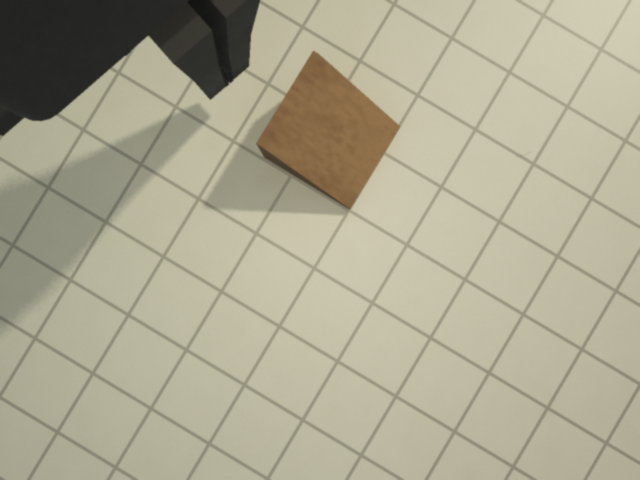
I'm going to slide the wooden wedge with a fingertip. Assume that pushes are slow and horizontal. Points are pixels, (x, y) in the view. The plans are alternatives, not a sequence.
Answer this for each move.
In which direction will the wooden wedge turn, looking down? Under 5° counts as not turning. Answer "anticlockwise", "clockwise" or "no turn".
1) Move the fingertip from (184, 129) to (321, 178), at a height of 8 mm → anticlockwise
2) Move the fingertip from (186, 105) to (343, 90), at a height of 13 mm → clockwise
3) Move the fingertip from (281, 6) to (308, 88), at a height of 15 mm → clockwise
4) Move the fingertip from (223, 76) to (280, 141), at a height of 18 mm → anticlockwise
